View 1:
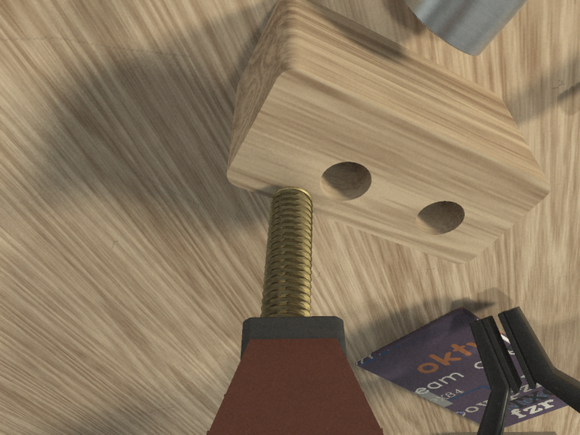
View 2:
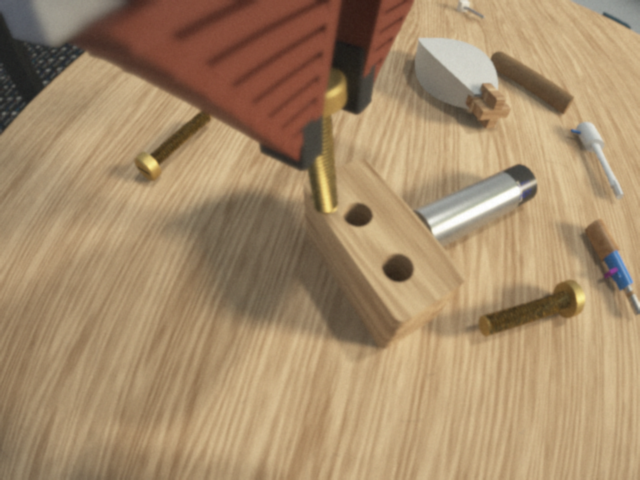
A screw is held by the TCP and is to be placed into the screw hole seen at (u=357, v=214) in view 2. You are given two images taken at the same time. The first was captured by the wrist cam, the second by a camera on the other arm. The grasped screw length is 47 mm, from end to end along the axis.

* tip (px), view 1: (291, 199)
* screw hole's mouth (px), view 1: (345, 181)
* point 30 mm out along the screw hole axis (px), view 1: (363, 320)
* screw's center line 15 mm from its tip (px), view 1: (288, 264)
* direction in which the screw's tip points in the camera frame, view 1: [0.04, -0.75, 0.66]
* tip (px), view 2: (325, 205)
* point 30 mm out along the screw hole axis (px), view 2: (366, 143)
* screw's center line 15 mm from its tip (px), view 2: (322, 173)
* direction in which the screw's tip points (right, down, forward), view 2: [0.08, 0.51, 0.85]
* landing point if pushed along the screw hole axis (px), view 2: (325, 207)
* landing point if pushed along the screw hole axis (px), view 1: (291, 195)
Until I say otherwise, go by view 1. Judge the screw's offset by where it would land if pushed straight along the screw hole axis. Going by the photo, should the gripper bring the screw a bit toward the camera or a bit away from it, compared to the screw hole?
A bit toward the camera, 2.3 mm.
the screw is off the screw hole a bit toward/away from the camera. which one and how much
away, 2.3 mm
